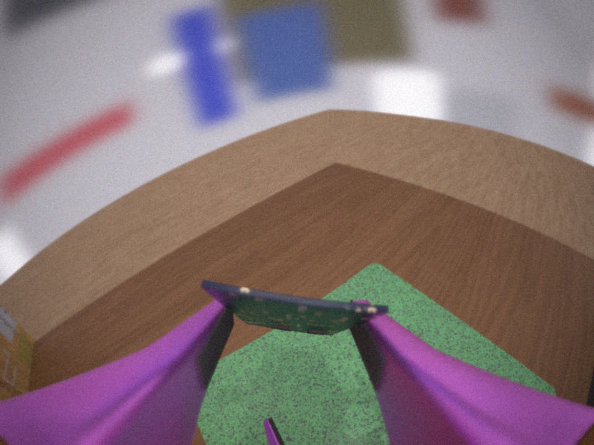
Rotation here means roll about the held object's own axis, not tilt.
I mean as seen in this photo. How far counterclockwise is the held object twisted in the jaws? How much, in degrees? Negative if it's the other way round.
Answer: -7.7
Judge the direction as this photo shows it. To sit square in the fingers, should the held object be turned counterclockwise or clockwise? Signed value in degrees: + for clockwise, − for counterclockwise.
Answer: -7.7
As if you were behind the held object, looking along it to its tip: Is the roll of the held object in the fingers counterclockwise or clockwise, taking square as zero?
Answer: clockwise
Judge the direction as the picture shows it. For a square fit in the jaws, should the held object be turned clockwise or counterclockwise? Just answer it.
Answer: counterclockwise
